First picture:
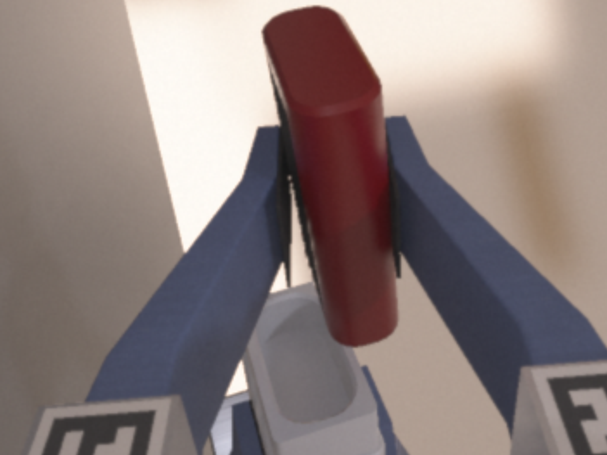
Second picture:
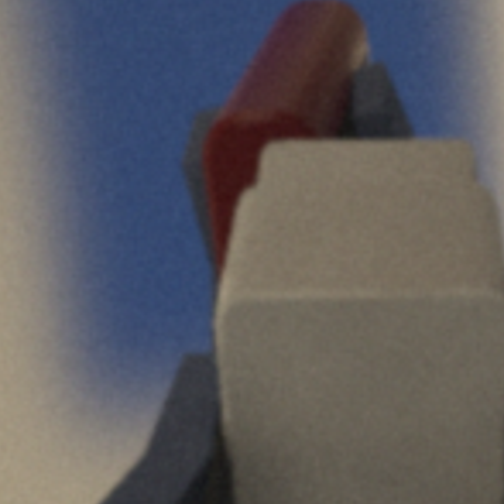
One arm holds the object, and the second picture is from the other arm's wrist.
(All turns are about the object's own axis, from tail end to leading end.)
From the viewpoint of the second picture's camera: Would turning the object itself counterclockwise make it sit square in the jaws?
yes

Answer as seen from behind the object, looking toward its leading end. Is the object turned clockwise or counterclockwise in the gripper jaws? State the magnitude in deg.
12° counterclockwise

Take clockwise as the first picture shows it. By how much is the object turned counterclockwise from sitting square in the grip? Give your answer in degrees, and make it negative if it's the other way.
12
